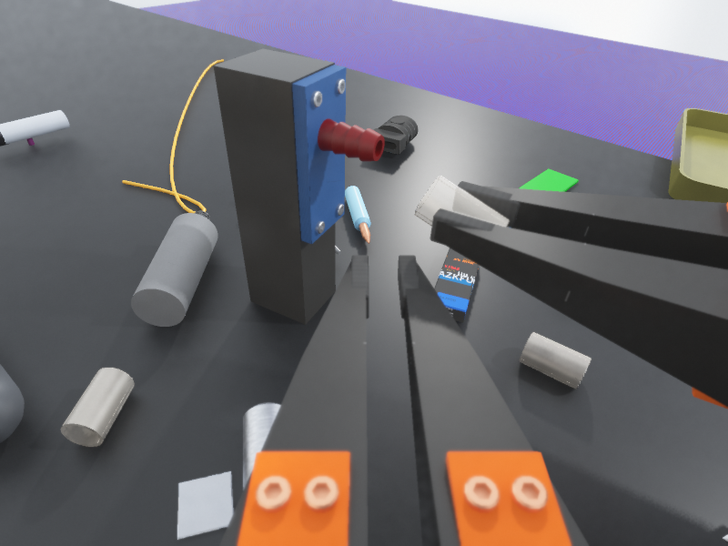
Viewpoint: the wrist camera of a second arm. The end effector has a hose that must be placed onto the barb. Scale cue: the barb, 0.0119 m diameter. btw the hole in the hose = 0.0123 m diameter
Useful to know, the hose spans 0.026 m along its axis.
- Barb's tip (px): [378, 148]
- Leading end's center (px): [427, 195]
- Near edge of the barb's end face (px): [374, 146]
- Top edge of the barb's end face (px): [382, 135]
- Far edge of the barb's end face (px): [383, 149]
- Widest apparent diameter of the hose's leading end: 47 px
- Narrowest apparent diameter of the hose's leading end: 5 px
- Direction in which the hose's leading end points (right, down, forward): [-0.81, -0.57, 0.12]
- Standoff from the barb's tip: 26.1 mm
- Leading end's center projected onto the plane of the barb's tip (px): [355, 174]
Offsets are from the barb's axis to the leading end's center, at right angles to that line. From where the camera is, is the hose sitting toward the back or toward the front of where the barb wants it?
front
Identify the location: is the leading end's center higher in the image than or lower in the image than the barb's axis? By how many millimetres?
10.8 mm lower
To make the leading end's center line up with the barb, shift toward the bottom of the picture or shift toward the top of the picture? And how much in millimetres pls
10.8 mm up
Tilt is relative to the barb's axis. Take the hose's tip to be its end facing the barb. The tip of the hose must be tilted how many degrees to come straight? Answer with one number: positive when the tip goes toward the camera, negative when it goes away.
-9°
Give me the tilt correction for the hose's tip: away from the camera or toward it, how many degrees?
Away from the camera, 9°
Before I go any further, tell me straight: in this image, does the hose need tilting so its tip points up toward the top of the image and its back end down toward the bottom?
No
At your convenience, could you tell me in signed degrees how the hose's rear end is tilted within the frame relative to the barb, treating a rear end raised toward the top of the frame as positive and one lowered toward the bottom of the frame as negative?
-18°
